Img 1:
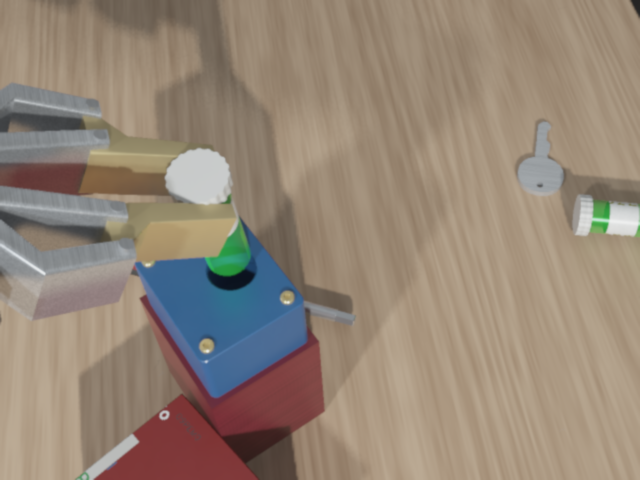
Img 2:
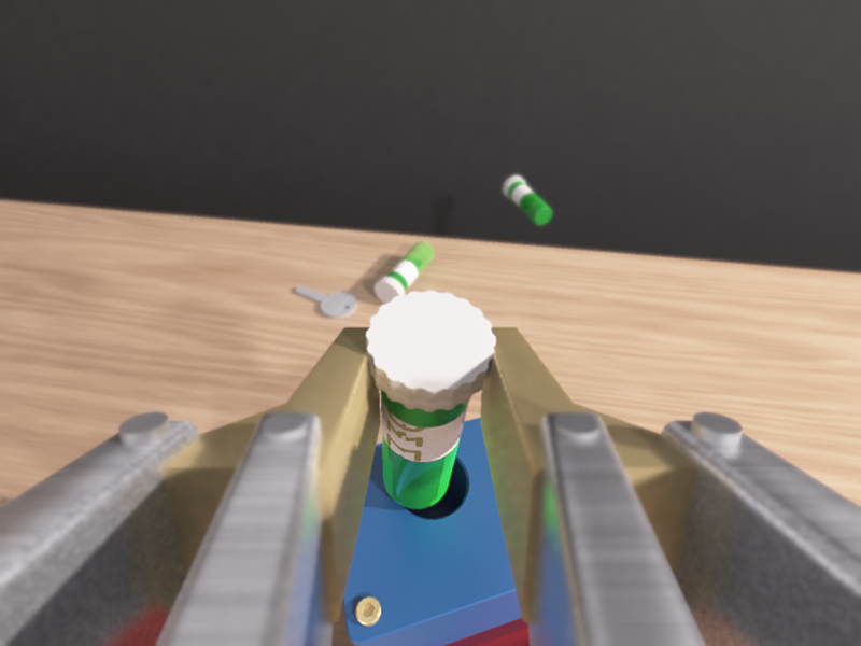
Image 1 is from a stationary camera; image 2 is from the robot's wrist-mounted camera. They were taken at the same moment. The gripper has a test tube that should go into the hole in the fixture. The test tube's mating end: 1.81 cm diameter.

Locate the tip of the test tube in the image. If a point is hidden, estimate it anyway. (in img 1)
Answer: [229, 256]

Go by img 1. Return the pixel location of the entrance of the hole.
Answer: [231, 268]

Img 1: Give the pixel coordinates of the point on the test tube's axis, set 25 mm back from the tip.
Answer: [217, 226]

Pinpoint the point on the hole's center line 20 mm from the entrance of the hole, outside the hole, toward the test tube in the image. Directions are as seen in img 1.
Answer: [225, 240]

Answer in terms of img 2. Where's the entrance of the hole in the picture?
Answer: [431, 481]

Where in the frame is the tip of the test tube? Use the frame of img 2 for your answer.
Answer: [416, 476]

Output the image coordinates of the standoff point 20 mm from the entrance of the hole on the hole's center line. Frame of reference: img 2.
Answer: [430, 444]

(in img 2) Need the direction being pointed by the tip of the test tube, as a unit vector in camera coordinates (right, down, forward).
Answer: [-0.07, 0.66, 0.75]

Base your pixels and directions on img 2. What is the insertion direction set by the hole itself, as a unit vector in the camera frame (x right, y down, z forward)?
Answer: [0.01, 0.71, 0.70]

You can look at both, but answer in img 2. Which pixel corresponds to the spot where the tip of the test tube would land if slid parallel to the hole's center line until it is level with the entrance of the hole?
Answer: [416, 480]

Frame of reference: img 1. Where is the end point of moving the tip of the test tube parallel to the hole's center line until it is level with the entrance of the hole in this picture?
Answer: [229, 259]

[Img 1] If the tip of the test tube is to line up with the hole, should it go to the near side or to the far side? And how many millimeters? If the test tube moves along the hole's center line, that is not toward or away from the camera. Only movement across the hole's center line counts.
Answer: 4 mm to the near side

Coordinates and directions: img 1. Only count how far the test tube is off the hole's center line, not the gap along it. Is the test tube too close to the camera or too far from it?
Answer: Too far

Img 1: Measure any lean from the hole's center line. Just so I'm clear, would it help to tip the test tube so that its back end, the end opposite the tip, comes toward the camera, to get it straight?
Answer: No

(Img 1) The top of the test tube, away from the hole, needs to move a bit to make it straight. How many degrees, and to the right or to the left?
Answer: 4° to the right

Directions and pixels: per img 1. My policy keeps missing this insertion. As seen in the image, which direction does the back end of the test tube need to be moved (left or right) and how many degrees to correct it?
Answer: Right, 4 degrees

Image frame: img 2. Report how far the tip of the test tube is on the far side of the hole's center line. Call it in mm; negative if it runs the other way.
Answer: 0

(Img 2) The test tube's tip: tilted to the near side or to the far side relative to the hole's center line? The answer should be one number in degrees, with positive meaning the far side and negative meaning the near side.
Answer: +5

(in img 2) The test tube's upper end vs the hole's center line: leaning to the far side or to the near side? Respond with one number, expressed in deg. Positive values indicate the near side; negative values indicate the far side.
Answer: +5
